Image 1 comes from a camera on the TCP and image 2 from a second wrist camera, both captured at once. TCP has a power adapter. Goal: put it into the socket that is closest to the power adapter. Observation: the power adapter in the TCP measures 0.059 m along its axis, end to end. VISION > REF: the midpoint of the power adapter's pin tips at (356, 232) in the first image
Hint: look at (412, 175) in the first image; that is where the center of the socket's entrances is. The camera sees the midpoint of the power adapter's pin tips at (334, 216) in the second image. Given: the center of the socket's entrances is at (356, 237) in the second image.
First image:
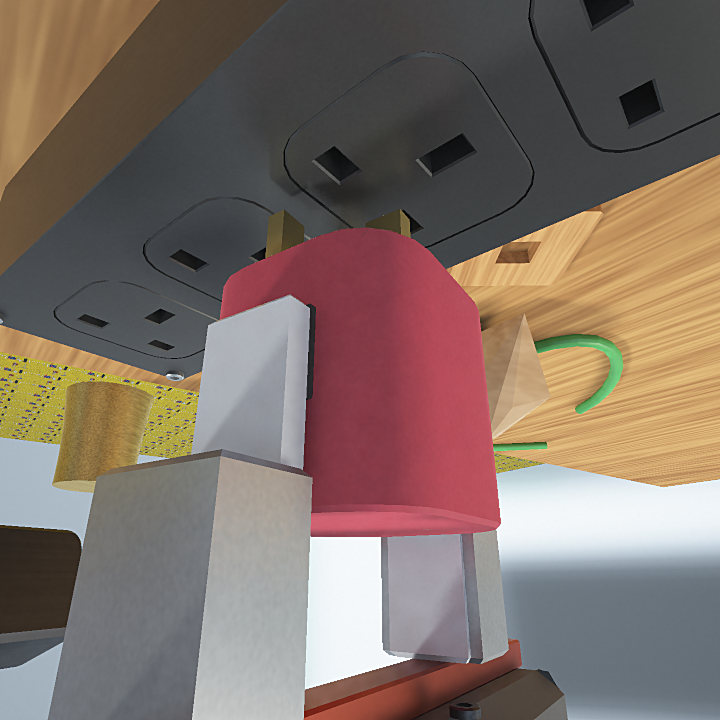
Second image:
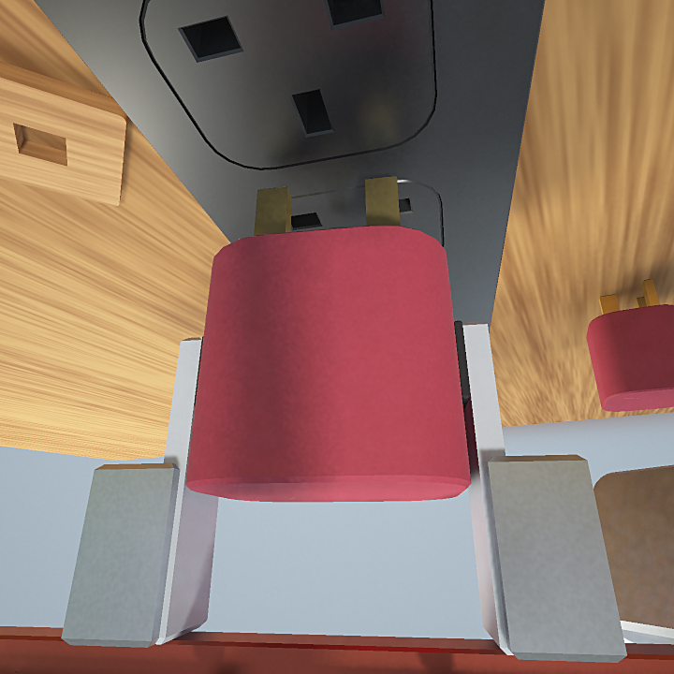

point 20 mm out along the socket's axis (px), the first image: (418, 262)
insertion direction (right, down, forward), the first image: [-0.02, -0.91, 0.40]
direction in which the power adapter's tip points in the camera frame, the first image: [0.00, -0.92, 0.39]
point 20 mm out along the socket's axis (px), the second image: (358, 307)
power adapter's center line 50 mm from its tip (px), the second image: (333, 442)
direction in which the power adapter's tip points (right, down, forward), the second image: [0.00, -0.92, 0.39]
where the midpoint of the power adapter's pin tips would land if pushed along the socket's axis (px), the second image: (334, 200)
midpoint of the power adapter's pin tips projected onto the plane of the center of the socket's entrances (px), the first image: (355, 215)

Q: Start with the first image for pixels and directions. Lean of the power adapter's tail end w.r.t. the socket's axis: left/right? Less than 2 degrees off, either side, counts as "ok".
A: ok

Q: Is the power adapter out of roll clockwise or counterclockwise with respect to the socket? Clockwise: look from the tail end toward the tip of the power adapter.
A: clockwise

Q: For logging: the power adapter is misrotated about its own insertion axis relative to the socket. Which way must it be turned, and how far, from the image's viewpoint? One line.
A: counterclockwise 6 degrees

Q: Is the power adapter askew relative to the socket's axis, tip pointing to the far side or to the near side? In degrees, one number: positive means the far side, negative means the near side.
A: -1

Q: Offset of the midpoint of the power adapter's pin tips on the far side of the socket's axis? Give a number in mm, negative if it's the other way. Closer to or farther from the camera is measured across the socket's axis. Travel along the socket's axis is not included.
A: 10

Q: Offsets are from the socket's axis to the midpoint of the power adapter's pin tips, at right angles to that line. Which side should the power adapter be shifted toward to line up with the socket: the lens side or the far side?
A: the lens side

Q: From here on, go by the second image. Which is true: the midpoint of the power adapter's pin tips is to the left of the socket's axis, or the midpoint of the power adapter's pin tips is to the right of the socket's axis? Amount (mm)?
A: left, 5 mm

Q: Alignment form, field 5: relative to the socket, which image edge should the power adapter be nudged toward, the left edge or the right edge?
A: Right edge
